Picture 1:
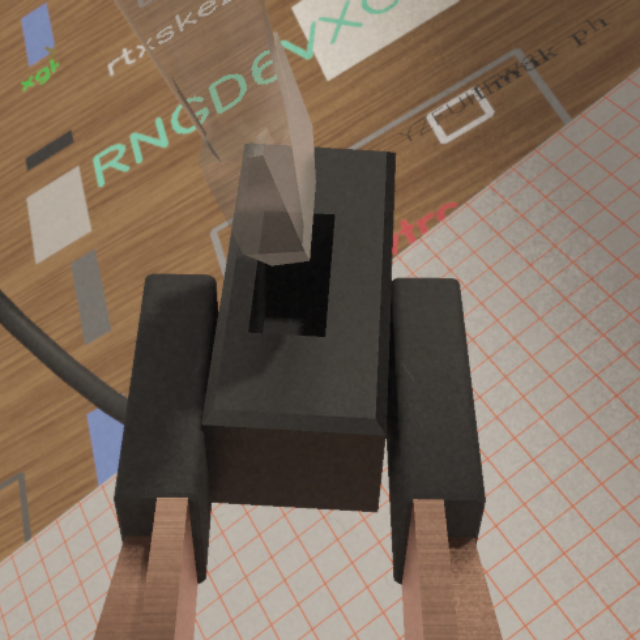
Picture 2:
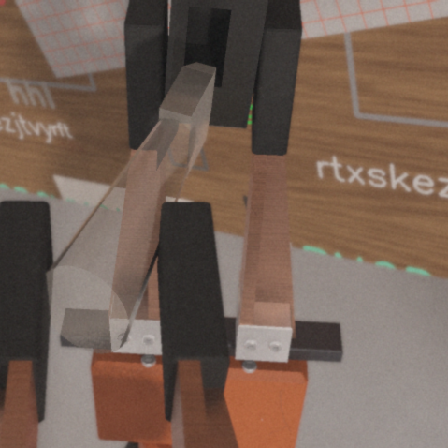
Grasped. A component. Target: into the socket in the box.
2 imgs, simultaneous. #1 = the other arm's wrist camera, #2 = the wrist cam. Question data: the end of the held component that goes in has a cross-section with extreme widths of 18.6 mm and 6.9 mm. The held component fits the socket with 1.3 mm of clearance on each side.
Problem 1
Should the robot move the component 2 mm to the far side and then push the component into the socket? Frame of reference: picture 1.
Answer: Not yet. Swing the component's tail end 16° right and 2° to the far side, pivoting on its leading end. Then make that move, and slide it straight in.

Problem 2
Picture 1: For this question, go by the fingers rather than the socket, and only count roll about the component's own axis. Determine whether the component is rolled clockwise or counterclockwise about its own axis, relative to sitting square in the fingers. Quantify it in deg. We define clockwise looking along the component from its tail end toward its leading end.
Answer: counterclockwise, 1°
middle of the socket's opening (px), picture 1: [293, 271]
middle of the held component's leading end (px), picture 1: [294, 223]
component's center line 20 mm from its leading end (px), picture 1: [240, 98]
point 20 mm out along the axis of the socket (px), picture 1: [292, 152]
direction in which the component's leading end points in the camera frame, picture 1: [0.24, 0.55, 0.80]
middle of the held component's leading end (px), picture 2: [204, 86]
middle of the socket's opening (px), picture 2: [205, 48]
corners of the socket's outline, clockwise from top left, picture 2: [189, 6], [231, 9], [221, 87], [182, 84]
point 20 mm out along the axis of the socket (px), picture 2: [201, 102]
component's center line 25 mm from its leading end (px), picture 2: [165, 160]
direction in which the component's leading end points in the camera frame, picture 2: [0.37, -0.74, 0.57]
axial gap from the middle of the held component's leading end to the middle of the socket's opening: 11 mm
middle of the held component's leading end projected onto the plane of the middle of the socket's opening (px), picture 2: [206, 57]
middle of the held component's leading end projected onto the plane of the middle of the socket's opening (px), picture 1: [294, 285]

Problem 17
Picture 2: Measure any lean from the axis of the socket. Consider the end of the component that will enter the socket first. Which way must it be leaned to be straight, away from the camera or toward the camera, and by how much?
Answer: Away from the camera, 3°

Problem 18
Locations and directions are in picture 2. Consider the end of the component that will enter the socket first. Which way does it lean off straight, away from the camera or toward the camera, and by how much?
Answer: Toward the camera, 3°

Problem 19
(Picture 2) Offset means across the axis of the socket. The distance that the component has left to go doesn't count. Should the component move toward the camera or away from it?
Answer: toward

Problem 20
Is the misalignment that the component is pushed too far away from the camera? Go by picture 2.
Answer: Yes
